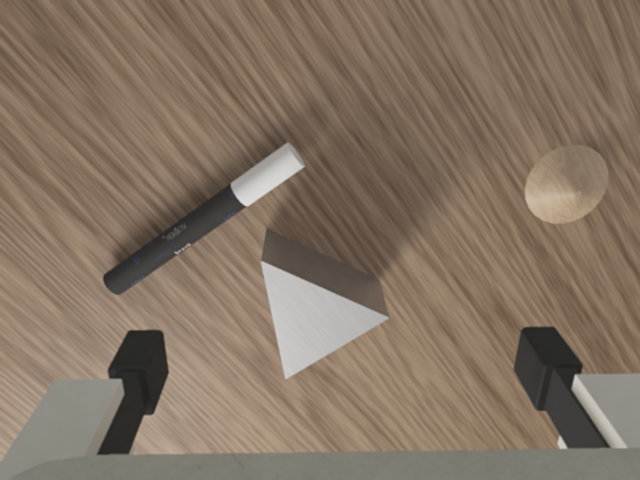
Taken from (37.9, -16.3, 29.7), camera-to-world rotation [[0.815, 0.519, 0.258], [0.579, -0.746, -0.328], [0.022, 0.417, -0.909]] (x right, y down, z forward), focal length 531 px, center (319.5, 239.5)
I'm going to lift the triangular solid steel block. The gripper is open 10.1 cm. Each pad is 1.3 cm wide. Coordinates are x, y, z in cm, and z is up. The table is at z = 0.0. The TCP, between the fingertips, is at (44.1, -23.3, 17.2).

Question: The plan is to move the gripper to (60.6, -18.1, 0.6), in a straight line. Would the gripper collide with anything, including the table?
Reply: No

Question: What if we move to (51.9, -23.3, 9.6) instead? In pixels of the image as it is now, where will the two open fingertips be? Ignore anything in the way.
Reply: (360, 330) and (580, 329)

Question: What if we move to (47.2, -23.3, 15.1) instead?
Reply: (262, 357) and (559, 354)
